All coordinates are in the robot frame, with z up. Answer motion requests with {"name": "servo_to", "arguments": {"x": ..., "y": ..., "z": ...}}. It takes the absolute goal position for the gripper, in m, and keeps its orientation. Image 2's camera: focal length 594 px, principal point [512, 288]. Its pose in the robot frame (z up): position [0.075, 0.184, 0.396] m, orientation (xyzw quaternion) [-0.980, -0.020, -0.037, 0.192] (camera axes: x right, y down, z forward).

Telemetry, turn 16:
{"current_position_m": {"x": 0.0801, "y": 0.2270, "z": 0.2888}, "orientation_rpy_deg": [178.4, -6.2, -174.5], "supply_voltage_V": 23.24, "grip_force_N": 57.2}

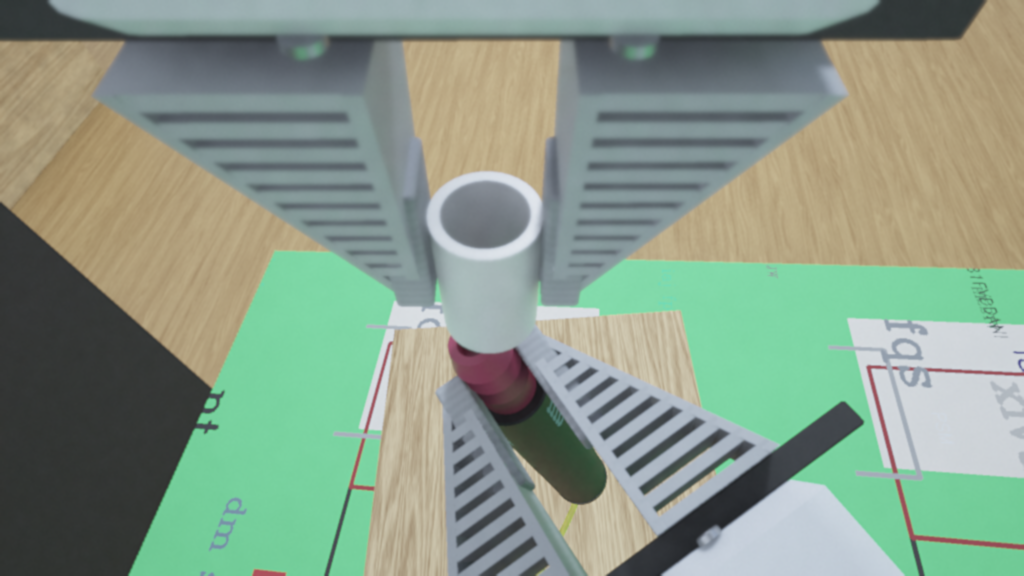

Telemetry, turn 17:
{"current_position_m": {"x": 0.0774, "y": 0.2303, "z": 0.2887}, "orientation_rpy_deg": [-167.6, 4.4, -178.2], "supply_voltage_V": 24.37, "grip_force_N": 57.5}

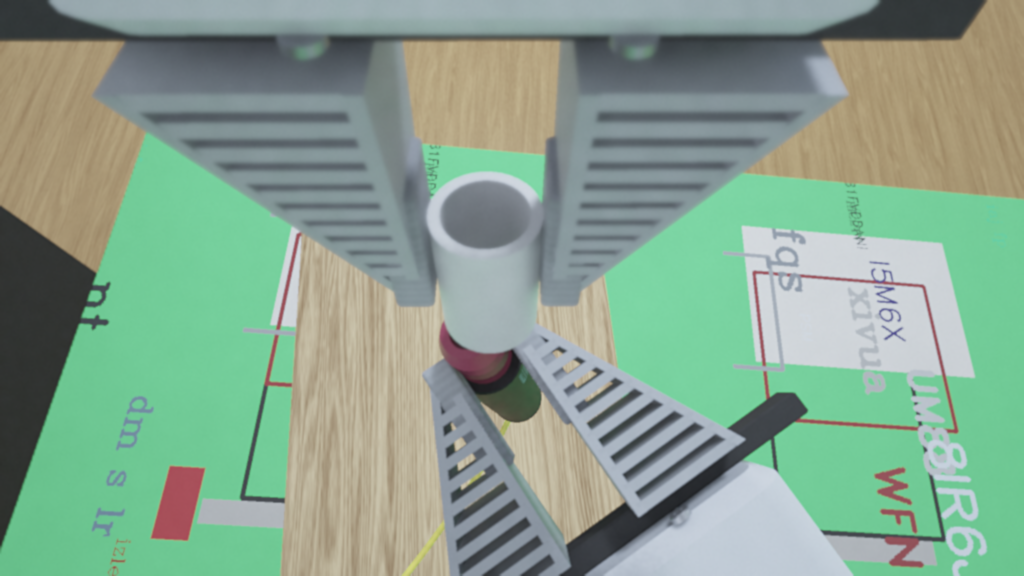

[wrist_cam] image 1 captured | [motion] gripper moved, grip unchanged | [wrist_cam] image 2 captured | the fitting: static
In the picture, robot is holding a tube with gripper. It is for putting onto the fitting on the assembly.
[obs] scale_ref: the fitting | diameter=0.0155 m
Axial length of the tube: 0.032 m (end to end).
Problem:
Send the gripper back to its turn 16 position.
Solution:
{"name": "servo_to", "arguments": {"x": 0.0801, "y": 0.2270, "z": 0.2888}}
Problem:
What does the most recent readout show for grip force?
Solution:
57.5 N
